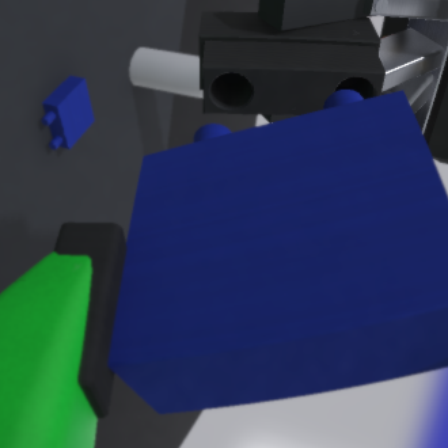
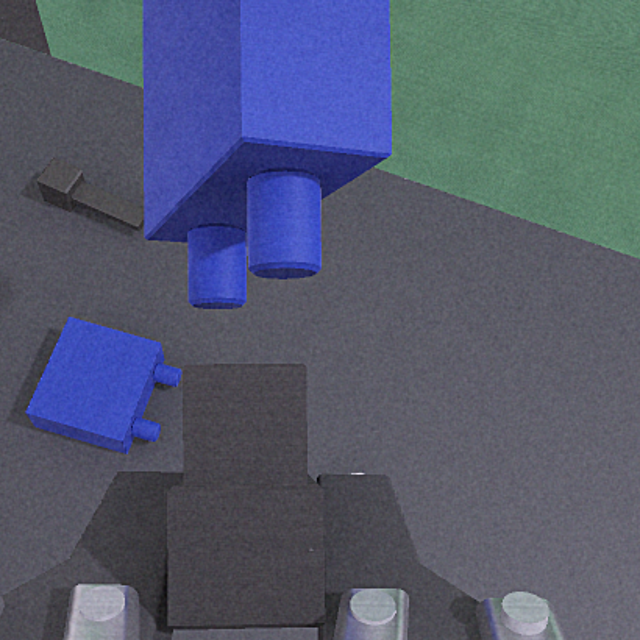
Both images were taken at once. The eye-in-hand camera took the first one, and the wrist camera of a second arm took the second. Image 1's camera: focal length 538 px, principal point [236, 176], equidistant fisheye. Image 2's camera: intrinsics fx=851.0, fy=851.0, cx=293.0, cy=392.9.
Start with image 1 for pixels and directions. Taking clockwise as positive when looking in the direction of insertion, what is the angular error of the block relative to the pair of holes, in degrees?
-19°
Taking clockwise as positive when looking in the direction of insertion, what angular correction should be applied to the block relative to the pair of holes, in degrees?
19°
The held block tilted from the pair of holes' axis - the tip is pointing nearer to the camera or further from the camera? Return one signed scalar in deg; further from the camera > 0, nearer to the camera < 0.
0
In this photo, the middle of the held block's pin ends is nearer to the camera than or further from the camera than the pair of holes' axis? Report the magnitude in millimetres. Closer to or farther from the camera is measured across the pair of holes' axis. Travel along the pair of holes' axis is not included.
Nearer, 0.8 mm
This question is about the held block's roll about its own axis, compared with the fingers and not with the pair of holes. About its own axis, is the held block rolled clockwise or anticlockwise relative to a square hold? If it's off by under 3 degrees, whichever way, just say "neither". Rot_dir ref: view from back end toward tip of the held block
Anticlockwise
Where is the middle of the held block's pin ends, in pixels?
[277, 121]
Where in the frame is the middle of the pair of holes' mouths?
[293, 93]
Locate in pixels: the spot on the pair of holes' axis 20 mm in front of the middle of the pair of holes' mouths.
[302, 148]
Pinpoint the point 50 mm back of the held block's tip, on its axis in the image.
[297, 331]
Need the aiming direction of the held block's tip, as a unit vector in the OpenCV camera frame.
[0.00, -0.66, 0.75]
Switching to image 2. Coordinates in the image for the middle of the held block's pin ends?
[247, 291]
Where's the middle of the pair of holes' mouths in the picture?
[247, 375]
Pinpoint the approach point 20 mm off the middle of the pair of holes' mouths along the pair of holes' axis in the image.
[245, 219]
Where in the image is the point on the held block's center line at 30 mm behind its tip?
[244, 69]
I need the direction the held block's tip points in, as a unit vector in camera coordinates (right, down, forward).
[0.01, 1.00, -0.04]
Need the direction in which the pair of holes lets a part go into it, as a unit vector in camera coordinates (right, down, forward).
[0.01, 1.00, -0.04]
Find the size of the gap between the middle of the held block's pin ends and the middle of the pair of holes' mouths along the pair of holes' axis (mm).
11.3 mm
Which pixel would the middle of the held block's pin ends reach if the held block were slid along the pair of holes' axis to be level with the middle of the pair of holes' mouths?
[248, 376]
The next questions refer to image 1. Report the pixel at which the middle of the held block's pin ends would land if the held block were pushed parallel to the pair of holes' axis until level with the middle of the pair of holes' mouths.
[274, 92]
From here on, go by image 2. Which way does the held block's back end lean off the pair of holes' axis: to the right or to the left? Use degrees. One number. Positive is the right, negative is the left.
0
